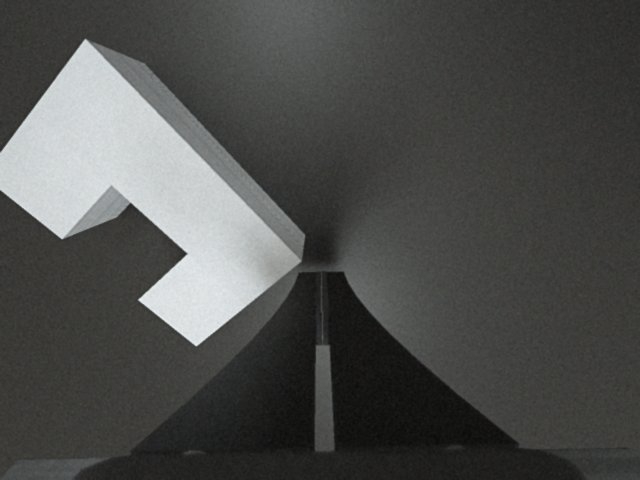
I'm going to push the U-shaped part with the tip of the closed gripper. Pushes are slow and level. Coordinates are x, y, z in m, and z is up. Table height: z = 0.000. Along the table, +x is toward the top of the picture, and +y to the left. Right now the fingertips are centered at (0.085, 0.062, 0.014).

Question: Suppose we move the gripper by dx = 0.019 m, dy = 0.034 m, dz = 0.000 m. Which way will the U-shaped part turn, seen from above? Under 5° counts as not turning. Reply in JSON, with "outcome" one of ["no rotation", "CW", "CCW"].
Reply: {"outcome": "no rotation"}

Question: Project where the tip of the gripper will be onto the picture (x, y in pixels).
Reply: (227, 243)
